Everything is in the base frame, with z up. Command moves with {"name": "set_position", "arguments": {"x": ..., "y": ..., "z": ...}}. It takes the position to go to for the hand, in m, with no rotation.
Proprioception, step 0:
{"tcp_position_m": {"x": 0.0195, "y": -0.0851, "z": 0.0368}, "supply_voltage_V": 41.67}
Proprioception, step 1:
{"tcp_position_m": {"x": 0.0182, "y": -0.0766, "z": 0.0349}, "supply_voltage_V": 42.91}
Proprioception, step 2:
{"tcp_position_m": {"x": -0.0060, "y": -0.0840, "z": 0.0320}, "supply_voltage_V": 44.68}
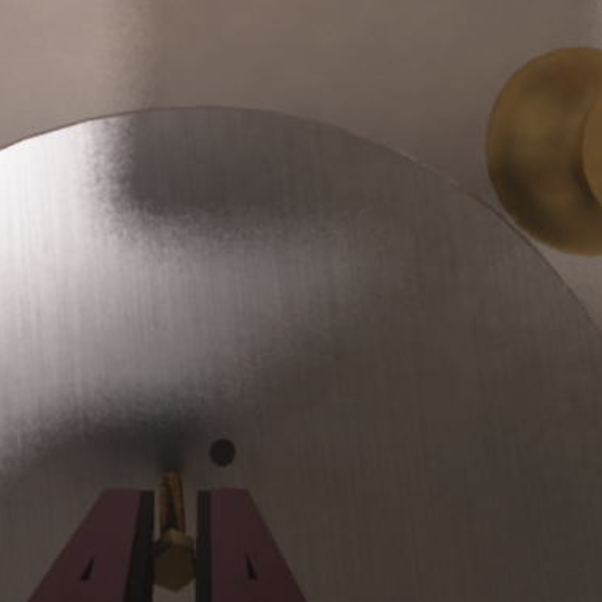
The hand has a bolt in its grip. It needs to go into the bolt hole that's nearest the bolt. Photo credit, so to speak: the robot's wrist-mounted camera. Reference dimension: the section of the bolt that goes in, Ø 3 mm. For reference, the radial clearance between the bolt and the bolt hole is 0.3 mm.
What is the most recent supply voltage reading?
44.68 V

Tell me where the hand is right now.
{"x": -0.0060, "y": -0.0840, "z": 0.0320}
